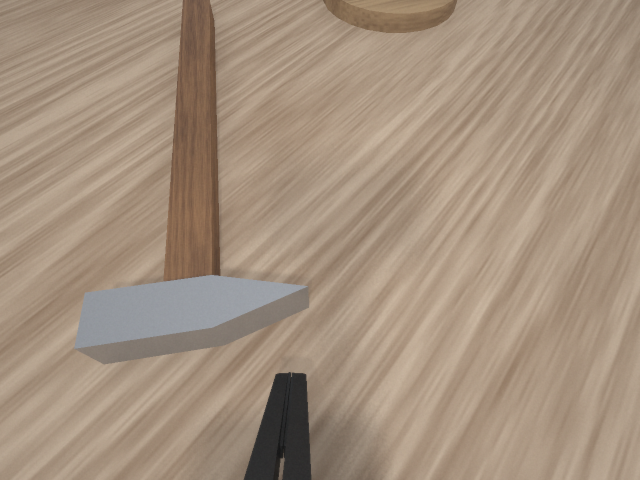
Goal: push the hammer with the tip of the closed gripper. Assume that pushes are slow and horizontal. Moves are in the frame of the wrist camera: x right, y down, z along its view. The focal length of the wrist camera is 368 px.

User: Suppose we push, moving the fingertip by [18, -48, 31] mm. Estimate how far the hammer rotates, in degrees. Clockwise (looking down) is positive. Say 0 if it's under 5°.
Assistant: 0

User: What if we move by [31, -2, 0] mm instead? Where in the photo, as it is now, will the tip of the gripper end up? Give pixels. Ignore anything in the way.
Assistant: [379, 371]

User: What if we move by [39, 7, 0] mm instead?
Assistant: [403, 398]

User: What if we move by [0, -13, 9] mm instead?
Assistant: [293, 334]
